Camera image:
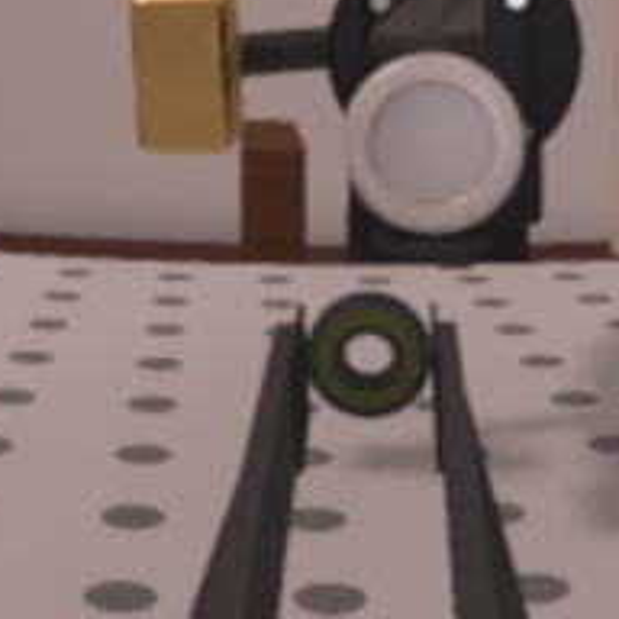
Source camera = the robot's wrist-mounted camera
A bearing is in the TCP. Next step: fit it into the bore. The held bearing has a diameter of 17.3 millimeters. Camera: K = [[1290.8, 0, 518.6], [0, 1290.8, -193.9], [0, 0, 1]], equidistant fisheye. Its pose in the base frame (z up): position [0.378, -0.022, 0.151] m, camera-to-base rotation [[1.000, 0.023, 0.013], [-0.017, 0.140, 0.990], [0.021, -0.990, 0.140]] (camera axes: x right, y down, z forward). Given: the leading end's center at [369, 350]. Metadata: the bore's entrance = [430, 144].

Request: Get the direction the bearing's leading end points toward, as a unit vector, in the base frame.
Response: [-0.07, 0.99, -0.10]
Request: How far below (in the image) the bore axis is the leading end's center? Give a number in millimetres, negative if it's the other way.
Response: 29.3
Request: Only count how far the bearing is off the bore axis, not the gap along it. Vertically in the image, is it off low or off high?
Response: Low
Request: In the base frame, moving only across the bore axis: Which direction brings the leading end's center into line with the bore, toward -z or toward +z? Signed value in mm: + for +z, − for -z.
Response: 29.3
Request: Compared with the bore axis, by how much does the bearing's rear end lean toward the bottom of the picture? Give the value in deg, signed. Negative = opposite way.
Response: 0
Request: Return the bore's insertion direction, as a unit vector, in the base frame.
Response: [0.00, 1.00, -0.10]
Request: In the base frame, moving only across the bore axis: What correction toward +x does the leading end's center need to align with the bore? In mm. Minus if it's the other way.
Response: 7.4
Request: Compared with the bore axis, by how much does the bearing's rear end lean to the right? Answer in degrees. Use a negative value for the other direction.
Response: 4
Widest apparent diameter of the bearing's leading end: 124 px
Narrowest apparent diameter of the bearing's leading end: 117 px
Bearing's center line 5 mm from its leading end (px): [368, 357]
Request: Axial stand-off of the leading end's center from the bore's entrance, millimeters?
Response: Unclear when looking along the axis: probably 0 to 18 mm. A look from the side would help.
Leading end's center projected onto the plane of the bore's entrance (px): [375, 339]
